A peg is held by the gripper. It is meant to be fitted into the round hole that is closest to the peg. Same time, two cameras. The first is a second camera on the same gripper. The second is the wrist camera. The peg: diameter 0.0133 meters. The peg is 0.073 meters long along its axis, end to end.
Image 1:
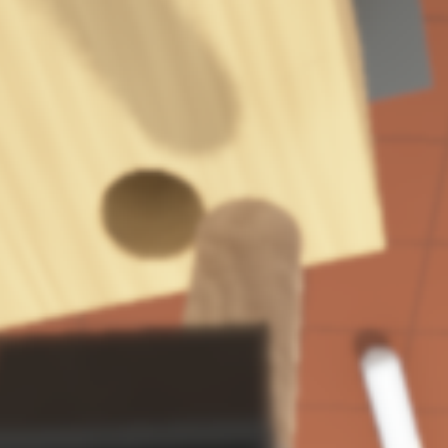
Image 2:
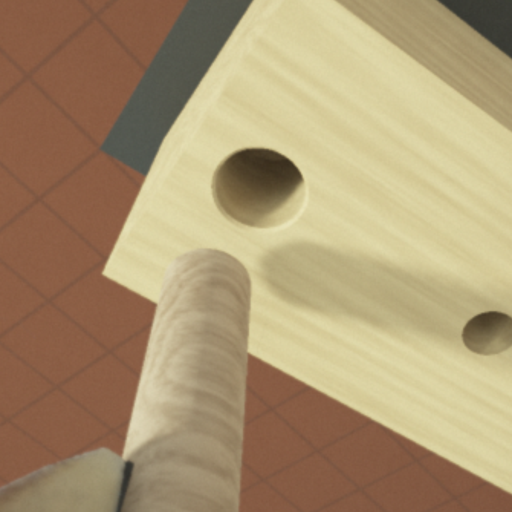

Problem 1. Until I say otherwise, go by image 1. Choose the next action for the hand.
Tilt the peg's back end 4° to the right, pivoting on its leading end. Shift the peg 12.7 mm to the left and 4.0 mm away from the viewer. Then slide it straight in.
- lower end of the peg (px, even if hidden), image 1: (250, 234)
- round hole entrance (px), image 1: (151, 215)
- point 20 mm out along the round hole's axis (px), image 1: (143, 317)
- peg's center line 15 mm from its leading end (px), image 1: (242, 310)
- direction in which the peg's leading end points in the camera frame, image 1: [0.08, -0.73, 0.68]
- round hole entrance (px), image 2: (260, 191)
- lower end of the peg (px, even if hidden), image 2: (208, 278)
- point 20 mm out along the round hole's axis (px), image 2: (246, 262)
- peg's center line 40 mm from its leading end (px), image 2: (180, 476)
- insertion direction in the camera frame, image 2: [0.00, -0.57, 0.82]
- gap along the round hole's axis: 8.3 mm
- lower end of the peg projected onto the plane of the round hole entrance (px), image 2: (216, 249)
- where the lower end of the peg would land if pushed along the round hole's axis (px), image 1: (250, 194)
